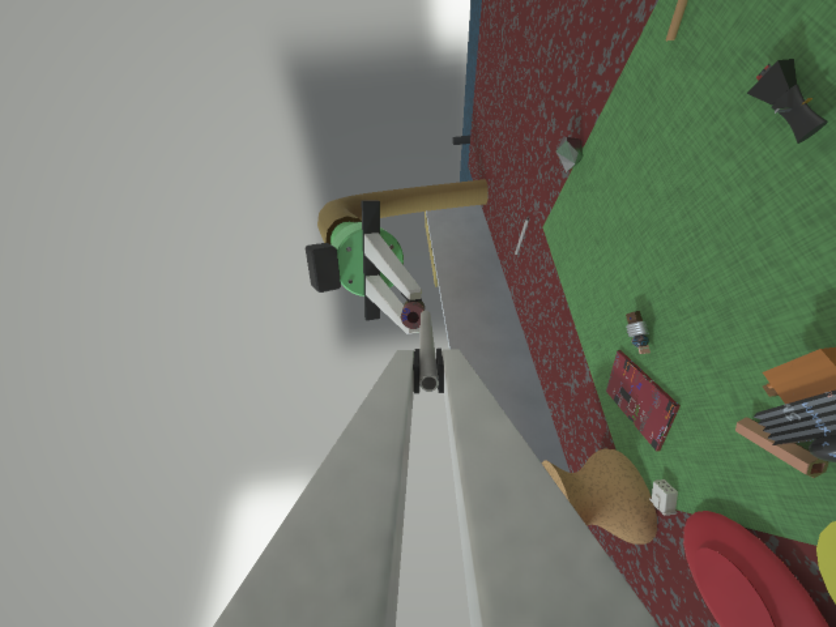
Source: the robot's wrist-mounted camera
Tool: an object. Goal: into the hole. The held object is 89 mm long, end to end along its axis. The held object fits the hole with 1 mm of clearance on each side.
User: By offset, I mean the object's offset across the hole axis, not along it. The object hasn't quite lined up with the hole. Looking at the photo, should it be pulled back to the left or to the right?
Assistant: It should be pulled back to the left.
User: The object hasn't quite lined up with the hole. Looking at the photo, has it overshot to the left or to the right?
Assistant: It has overshot to the right.
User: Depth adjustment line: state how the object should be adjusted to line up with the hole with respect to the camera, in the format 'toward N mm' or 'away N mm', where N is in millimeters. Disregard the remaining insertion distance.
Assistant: away 9 mm
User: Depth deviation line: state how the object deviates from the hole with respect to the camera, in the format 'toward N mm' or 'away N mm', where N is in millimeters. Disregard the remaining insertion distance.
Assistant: toward 9 mm
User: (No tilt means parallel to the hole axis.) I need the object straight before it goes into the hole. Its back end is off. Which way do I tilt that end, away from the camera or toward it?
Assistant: Away from the camera.
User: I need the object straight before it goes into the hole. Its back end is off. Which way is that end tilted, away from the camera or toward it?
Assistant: Toward the camera.
